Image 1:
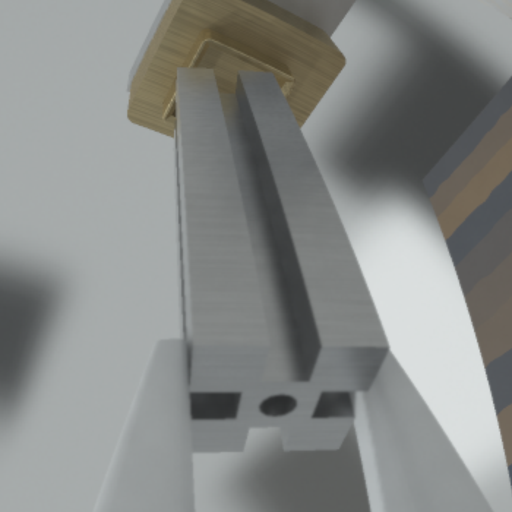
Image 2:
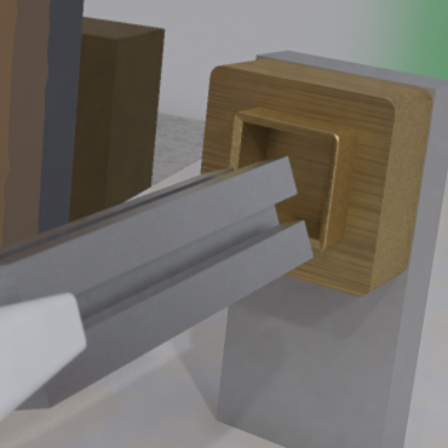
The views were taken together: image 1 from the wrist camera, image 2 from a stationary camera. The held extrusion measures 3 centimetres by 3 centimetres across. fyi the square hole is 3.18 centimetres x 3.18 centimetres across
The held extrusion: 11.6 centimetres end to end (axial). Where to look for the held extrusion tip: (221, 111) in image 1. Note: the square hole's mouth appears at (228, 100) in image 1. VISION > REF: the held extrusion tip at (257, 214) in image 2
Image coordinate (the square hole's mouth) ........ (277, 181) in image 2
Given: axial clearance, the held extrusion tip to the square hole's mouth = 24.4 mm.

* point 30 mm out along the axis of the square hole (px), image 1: (237, 137)
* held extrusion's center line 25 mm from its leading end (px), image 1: (228, 145)
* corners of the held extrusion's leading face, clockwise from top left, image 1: (177, 67), (272, 72), (261, 152), (173, 149)
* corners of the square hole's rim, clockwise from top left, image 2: (239, 122), (328, 142), (316, 241), (229, 217)
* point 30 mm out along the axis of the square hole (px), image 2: (227, 198)
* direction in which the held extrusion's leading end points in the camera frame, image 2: [0.53, -0.20, 0.83]
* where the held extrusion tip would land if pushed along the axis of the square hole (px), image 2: (296, 199)
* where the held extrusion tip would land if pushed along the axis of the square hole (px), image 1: (216, 83)

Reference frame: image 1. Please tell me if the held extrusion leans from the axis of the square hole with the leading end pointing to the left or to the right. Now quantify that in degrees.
0.7° left

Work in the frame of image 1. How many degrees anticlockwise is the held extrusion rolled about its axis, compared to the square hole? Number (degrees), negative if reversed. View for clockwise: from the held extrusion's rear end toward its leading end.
22.5

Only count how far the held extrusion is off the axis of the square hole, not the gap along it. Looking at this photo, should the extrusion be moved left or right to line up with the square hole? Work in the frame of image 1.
It should be moved right.

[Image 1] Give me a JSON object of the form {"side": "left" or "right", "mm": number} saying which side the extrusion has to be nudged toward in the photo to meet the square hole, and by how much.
{"side": "right", "mm": 3}

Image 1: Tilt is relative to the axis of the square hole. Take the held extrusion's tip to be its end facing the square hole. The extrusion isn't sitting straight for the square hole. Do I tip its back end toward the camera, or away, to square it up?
Away

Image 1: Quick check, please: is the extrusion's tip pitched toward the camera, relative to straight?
No

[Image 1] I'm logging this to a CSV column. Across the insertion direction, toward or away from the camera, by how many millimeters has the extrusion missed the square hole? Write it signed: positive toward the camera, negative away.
8

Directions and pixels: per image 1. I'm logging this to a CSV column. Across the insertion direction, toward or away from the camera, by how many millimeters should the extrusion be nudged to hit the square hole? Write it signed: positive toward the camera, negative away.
-8
